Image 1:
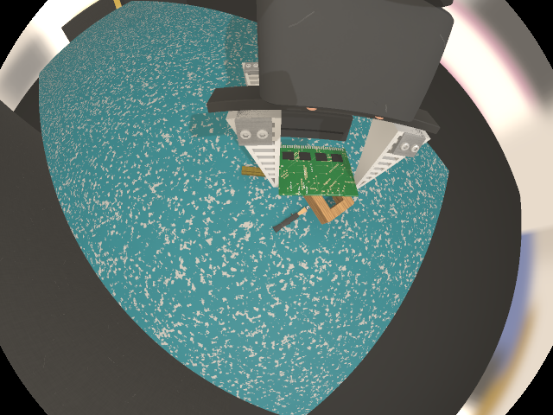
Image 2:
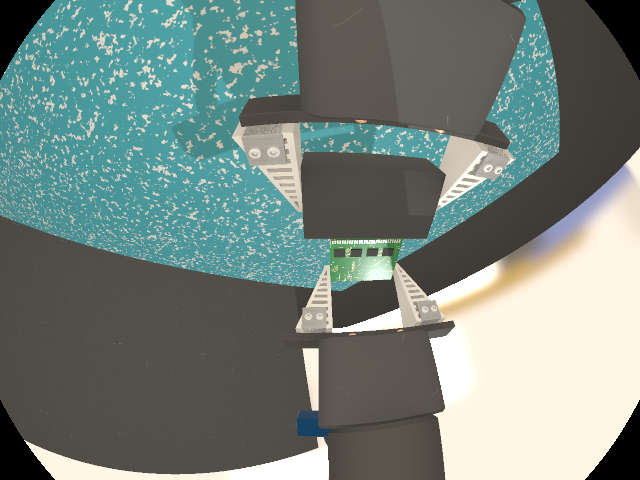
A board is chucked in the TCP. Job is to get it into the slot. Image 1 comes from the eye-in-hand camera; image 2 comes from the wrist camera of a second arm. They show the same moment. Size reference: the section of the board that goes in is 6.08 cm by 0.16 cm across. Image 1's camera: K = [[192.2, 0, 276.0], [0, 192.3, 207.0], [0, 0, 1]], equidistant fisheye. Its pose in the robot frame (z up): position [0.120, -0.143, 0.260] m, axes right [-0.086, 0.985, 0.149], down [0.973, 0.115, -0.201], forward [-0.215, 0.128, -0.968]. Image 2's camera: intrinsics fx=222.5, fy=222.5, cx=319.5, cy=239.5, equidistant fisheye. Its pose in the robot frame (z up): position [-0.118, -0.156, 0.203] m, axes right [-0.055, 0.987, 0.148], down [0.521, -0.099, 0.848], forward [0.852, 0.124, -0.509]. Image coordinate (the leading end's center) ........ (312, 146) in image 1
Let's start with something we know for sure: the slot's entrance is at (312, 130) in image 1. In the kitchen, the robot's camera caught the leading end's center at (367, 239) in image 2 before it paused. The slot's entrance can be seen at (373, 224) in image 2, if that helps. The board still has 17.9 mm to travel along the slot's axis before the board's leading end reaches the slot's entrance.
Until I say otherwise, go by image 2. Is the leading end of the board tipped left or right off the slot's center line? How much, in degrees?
1° left
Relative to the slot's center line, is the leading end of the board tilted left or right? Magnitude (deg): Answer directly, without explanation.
1° left
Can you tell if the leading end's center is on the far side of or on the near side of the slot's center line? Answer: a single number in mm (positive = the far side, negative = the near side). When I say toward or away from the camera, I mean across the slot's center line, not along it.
4.8
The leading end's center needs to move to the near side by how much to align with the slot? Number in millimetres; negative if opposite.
4.8
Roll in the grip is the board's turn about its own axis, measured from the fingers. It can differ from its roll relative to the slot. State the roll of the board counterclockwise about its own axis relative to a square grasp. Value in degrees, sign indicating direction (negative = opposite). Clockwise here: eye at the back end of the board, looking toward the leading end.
0
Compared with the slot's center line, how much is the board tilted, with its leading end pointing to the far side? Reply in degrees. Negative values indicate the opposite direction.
-3
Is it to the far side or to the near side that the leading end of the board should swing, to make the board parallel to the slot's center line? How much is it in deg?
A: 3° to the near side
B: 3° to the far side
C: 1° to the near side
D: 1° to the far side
B
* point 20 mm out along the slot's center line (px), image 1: (314, 143)
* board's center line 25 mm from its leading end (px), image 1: (316, 167)
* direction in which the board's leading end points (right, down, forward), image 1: [0.00, -0.87, 0.50]
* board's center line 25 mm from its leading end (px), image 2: (364, 260)
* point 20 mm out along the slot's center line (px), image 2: (369, 245)
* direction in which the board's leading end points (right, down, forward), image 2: [-0.02, -0.76, -0.66]
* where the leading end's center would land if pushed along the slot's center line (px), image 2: (370, 220)
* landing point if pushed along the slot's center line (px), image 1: (310, 134)
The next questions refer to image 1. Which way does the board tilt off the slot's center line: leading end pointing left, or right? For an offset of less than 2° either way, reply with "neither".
neither
